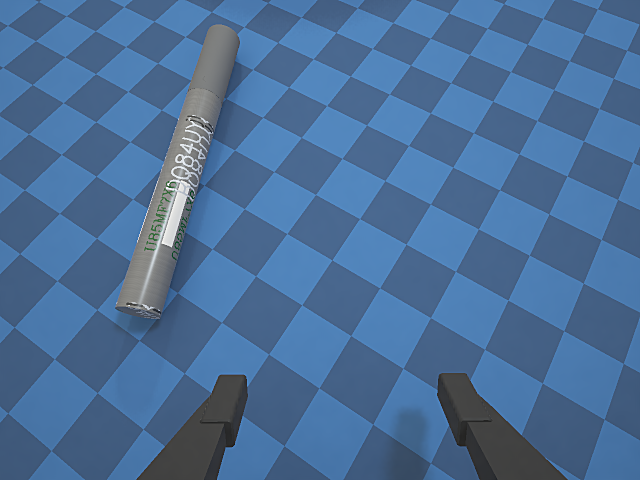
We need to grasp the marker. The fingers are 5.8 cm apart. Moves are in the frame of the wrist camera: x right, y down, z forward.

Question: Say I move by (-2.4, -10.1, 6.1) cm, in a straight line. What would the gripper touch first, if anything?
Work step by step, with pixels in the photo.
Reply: Path of the gripper's tip: (342, 385) to (280, 113)
Height above the table: 2.3 cm to 0.9 cm
After 9.7 cm, a finger hits the marker at (200, 161).
Answer: The marker

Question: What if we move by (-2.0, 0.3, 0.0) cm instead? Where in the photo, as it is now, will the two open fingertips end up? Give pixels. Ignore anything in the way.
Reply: (182, 397) and (372, 396)

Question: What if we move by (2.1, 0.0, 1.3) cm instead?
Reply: (316, 373) and (490, 372)

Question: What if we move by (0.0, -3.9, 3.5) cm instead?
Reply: (262, 255) and (412, 254)

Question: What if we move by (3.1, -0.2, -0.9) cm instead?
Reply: (349, 388) and (553, 386)
